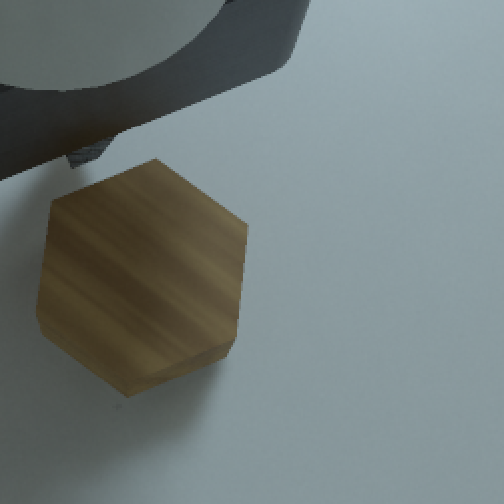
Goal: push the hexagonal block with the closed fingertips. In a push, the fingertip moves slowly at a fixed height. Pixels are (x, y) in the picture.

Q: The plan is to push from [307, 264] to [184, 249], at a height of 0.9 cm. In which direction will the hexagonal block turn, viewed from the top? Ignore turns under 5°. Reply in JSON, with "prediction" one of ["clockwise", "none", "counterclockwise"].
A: {"prediction": "counterclockwise"}
